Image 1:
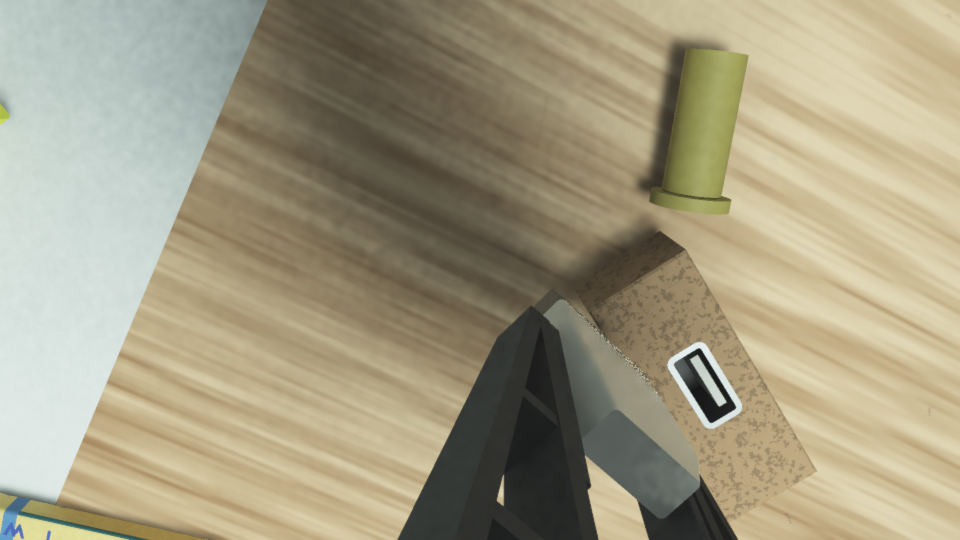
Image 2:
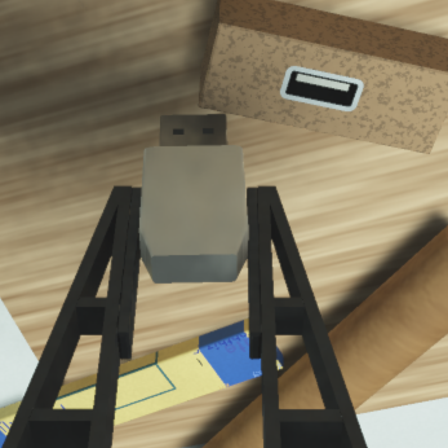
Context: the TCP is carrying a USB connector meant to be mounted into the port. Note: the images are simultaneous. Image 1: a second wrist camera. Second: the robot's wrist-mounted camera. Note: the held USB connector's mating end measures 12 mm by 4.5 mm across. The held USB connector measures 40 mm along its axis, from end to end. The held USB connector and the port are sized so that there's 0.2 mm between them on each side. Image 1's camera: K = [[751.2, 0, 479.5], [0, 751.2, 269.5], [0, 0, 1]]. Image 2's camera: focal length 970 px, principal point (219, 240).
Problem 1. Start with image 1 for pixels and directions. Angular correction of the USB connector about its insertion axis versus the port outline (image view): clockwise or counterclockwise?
clockwise
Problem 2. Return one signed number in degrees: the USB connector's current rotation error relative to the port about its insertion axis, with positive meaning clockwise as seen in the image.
-13
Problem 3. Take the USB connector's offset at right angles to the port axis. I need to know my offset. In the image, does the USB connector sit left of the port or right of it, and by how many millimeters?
Left of it, 21.7 mm
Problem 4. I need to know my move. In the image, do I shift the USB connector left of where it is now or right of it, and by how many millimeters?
Right of it, 21.7 mm
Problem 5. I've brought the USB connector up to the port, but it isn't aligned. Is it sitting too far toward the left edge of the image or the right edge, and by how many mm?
The left edge, 21.7 mm
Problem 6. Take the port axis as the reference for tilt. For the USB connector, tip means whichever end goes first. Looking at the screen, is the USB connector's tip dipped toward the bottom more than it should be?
No
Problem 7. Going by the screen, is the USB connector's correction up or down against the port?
The correction is down on the screen.
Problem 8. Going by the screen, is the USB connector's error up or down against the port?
The error is up on the screen.
